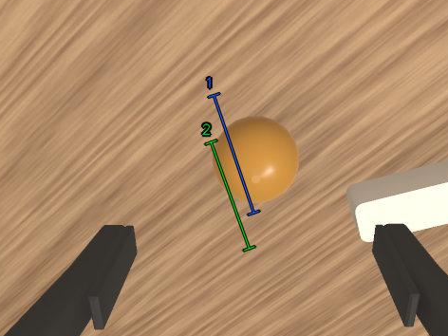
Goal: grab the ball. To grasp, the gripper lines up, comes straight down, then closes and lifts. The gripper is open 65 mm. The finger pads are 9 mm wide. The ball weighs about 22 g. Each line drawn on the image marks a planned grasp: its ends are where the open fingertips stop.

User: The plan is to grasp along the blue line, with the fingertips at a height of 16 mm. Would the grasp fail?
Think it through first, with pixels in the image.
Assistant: Open fingertips: (213, 95) and (253, 212)
Way in: clear.
The fingers overlap it by 24 mm from their tips.
Width at the pads: 39 mm
Once gripped, the pads press on it about 20° from head-on.
Weight: about 22 g
Center of mass: (255, 159), 10 mm horizontally from the middle of where it's gripped
The pads can hold that.
Answer: No.
